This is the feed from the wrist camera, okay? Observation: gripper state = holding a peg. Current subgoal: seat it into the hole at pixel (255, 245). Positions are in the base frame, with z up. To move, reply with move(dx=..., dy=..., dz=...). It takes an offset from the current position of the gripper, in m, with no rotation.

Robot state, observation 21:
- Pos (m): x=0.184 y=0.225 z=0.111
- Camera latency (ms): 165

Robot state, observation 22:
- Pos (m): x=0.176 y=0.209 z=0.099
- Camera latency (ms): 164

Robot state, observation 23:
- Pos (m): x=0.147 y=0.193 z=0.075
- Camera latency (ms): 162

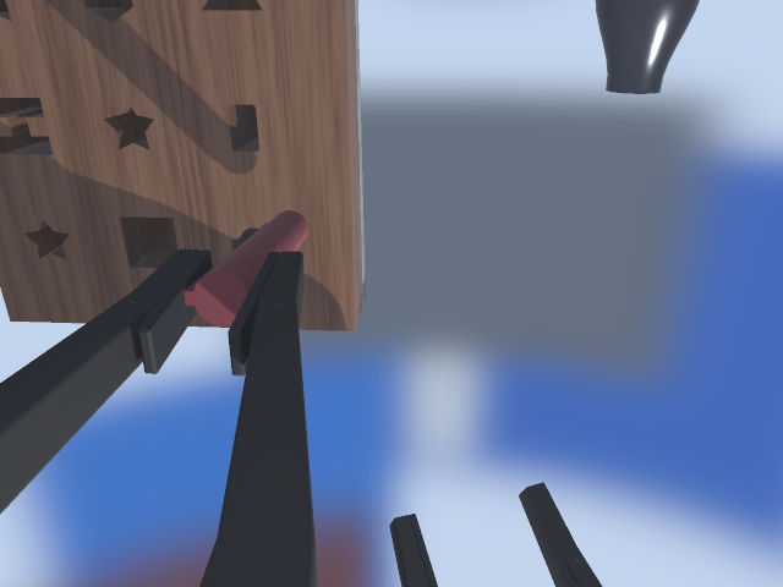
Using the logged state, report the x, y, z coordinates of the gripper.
x=0.147 y=0.193 z=0.075
